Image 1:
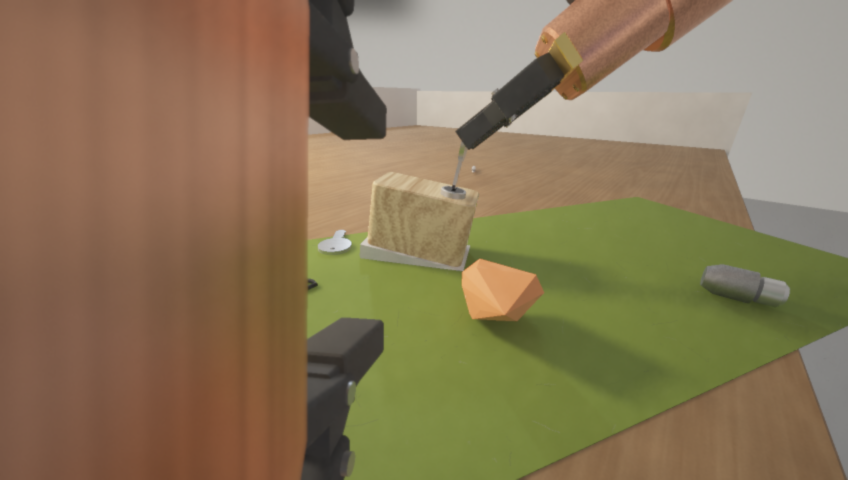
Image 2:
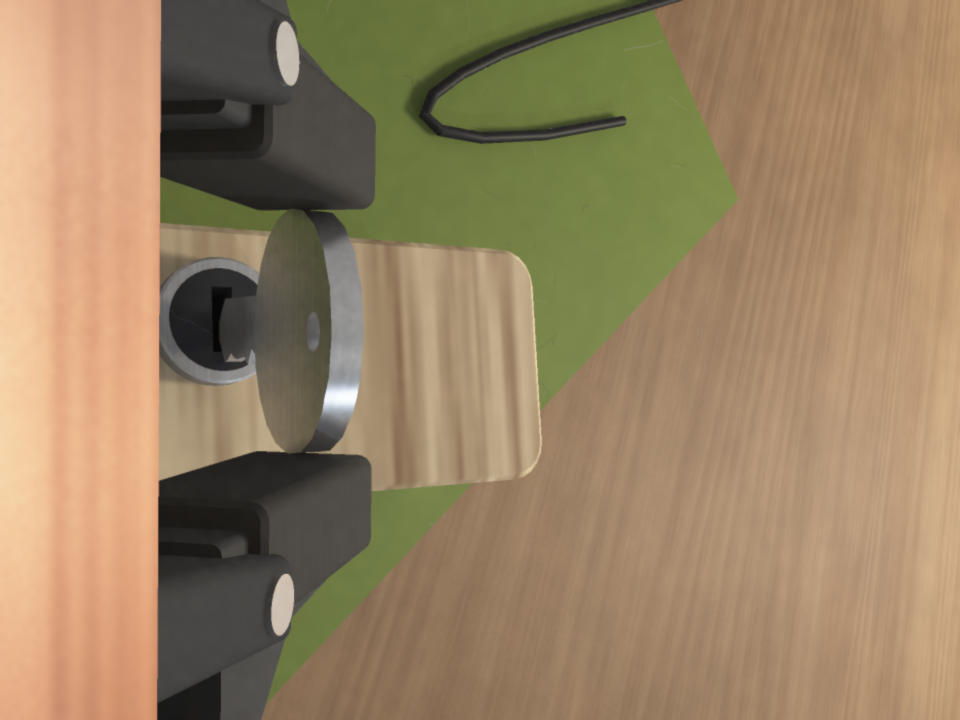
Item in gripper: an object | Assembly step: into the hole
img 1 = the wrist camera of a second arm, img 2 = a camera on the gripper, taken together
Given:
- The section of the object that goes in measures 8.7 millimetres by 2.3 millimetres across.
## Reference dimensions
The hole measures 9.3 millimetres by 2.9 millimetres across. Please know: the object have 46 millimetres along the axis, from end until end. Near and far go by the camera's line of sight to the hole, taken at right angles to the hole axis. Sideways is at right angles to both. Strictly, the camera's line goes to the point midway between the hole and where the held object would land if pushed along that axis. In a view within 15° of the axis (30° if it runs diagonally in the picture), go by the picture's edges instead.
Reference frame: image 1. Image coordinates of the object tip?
(453,188)
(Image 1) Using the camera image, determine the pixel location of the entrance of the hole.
(454,189)
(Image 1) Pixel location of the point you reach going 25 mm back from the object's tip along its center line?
(462,153)
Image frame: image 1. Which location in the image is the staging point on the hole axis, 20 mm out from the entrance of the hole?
(459,161)
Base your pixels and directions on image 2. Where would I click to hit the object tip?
(227,330)
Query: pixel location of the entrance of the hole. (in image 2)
(222,319)
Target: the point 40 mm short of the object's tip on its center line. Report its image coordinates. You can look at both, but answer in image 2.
(326,332)
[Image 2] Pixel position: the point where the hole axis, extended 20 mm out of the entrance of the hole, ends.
(268,296)
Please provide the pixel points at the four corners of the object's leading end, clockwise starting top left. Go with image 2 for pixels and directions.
(219,321), (235,321), (235,339), (219,339)
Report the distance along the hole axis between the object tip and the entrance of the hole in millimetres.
0.4 mm
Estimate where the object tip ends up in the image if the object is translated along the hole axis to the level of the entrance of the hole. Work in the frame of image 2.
(227,330)
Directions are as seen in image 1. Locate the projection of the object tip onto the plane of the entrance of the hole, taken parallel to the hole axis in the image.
(453,188)
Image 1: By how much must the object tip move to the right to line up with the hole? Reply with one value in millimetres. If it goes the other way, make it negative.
0.4
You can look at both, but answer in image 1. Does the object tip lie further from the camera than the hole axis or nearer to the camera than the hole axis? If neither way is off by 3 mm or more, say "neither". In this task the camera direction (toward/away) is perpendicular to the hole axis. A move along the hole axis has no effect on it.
neither
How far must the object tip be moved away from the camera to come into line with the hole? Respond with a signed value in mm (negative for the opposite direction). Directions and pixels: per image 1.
-1.7
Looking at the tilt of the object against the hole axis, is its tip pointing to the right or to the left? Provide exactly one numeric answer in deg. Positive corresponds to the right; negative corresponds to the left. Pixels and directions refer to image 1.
-3
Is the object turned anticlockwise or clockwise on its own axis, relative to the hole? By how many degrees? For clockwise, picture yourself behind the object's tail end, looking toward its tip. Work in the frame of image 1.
0°
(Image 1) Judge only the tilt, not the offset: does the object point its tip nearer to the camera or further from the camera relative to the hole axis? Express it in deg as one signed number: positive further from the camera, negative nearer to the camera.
-8
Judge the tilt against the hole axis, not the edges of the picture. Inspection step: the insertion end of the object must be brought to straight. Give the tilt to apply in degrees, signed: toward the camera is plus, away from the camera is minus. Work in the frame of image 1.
-8°
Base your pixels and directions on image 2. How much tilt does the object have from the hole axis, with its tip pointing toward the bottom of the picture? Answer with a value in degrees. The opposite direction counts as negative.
-6
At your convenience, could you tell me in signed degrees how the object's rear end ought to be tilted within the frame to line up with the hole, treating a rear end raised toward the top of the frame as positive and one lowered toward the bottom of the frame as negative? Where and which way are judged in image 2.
+6°
